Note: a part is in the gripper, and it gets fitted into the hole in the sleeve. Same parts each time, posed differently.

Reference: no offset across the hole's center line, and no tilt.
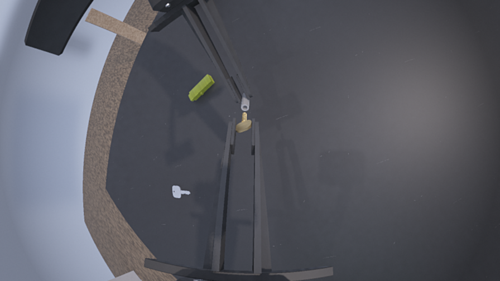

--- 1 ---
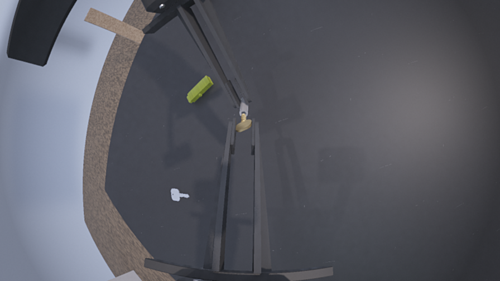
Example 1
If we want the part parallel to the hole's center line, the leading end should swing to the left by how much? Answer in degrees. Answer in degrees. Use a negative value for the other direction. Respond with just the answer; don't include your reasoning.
-2.7

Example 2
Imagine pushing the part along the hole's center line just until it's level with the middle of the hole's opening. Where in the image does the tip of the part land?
(243, 114)

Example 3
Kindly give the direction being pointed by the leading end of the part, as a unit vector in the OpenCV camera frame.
[-0.04, -0.60, 0.80]

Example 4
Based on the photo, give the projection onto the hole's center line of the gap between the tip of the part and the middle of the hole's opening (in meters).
0.0011 m

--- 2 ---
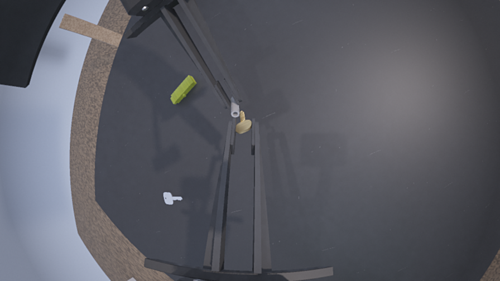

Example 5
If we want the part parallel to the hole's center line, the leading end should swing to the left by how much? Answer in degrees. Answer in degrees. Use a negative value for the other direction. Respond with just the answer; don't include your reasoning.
-1.3

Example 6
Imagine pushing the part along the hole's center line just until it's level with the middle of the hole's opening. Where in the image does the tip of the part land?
(241, 112)

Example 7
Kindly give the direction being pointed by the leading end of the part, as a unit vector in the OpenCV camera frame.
[-0.13, -0.76, 0.63]

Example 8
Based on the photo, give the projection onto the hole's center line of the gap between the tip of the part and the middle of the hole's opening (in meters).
0.0003 m

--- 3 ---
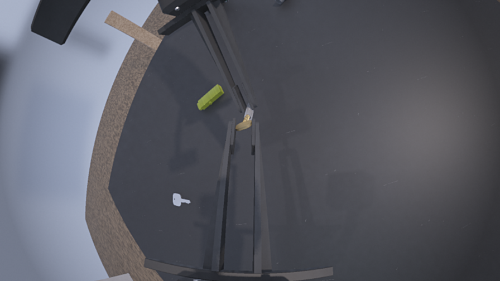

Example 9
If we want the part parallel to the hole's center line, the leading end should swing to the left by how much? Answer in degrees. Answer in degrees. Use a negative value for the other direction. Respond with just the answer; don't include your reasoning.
4.5

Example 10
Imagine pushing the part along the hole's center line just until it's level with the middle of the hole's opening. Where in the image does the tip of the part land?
(247, 116)

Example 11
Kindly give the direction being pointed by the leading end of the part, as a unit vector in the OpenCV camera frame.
[0.16, -0.53, 0.83]

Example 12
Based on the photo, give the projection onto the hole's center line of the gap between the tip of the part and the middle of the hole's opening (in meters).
0.0006 m

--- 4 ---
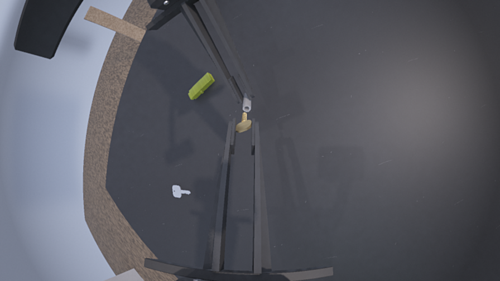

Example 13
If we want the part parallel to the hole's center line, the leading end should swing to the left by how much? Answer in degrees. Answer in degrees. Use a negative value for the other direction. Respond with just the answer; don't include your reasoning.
0.1

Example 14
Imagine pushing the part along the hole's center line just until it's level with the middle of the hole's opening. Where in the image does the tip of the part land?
(244, 110)

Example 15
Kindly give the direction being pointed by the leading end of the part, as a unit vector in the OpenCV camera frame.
[0.02, -0.68, 0.74]

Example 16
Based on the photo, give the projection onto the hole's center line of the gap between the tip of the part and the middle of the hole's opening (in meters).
0.0058 m

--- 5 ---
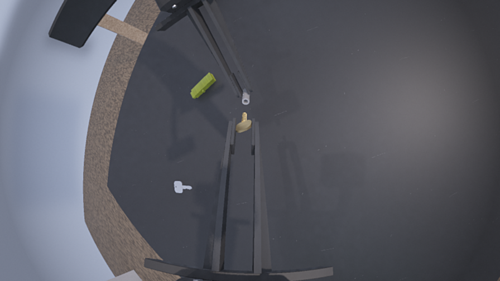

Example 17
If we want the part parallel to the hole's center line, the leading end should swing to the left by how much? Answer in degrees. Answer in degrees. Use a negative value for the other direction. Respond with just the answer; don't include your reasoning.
0.0

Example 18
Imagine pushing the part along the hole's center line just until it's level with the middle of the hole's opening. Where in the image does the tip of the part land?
(245, 99)

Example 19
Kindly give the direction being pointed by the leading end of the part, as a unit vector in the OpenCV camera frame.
[0.02, -0.68, 0.74]

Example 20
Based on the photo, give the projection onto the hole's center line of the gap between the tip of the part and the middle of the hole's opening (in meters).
0.0255 m

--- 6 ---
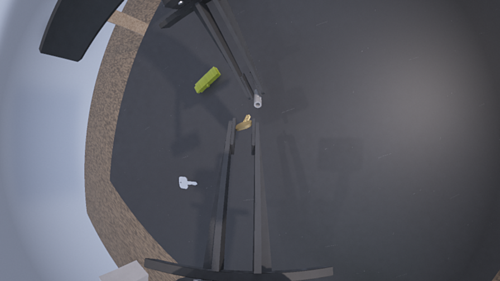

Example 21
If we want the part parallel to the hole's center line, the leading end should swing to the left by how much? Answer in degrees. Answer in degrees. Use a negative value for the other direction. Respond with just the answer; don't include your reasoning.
10.6

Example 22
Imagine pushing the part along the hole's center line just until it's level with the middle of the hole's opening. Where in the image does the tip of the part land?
(248, 104)

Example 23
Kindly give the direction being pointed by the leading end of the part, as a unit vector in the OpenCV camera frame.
[0.20, -0.53, 0.82]

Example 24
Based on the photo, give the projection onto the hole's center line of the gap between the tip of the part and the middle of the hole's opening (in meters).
0.0184 m

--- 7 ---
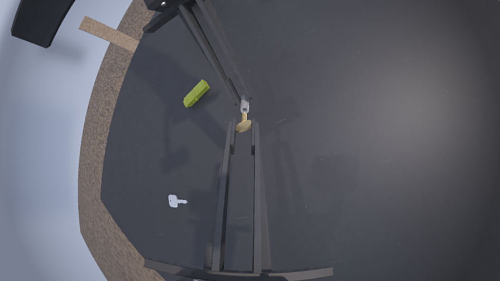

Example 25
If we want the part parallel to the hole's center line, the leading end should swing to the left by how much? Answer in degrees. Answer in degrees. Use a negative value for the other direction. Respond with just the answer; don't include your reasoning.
2.3

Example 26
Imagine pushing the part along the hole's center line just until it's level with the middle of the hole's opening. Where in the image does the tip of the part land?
(244, 112)

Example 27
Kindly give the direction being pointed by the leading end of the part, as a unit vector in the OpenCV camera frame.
[0.02, -0.68, 0.74]

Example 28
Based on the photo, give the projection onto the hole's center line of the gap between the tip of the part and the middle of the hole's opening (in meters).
0.0023 m
